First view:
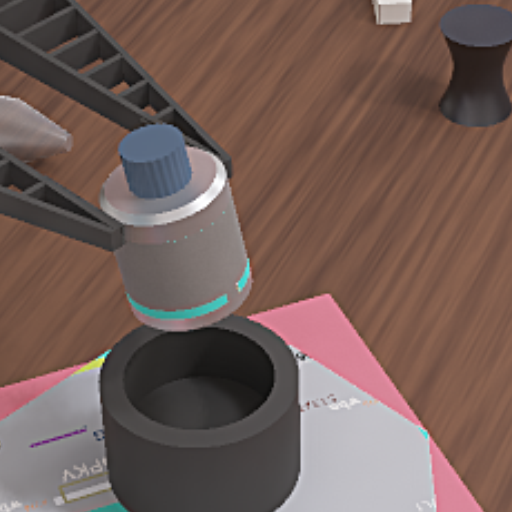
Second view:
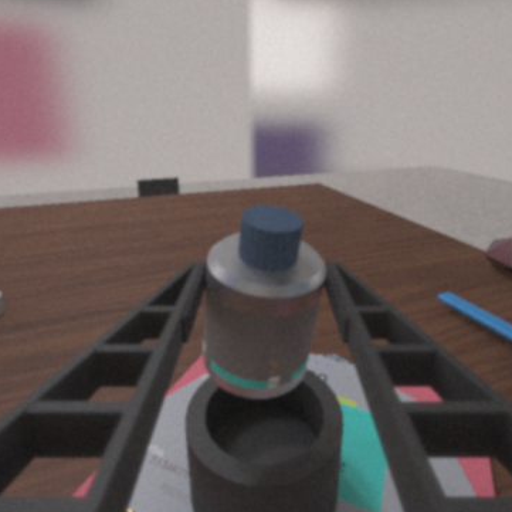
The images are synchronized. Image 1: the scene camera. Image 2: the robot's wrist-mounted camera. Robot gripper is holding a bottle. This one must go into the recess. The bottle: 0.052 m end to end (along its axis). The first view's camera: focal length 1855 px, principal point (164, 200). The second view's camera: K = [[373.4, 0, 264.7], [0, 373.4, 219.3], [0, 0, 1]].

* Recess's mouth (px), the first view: (198, 376)
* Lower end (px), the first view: (192, 294)
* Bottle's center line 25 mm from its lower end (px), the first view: (172, 224)
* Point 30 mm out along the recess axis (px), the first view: (194, 295)
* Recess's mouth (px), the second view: (264, 410)
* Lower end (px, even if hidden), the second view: (254, 358)
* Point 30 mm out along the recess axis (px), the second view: (264, 339)
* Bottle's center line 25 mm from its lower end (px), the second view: (262, 297)
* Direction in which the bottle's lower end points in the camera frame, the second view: [-0.11, 0.90, 0.42]
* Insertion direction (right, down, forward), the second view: [0.00, 0.95, 0.30]
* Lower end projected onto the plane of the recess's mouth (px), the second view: (255, 419)
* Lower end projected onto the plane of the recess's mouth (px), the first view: (196, 364)
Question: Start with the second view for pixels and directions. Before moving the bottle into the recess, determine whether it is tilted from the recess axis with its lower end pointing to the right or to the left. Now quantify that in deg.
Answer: 5.9° left
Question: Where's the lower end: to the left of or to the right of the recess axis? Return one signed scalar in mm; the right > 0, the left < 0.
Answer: -3.2
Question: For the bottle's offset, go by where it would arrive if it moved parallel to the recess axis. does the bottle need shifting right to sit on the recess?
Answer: yes
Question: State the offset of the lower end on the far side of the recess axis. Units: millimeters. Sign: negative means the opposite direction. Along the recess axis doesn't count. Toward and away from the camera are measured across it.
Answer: -4.2
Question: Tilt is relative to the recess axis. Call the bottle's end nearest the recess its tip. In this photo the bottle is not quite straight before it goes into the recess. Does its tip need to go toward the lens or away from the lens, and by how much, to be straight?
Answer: Toward the lens, 7.8°
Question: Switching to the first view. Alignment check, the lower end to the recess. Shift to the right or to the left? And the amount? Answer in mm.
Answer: 0.5 mm right
